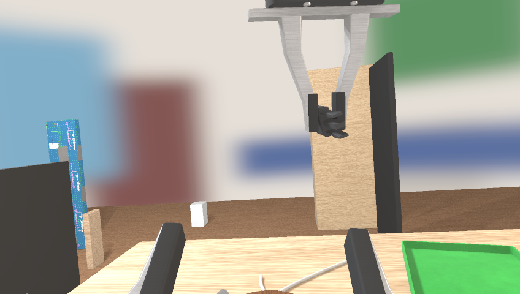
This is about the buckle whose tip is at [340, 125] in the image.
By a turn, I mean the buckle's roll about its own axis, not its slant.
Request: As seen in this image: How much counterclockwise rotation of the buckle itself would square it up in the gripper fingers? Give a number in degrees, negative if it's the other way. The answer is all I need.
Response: -16
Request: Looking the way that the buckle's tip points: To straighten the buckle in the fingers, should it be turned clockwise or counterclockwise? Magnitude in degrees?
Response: Counterclockwise, 16°
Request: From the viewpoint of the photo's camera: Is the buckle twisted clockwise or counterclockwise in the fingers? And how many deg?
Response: Counterclockwise, 16°
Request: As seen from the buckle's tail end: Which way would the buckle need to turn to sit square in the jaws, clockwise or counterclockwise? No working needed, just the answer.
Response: Counterclockwise
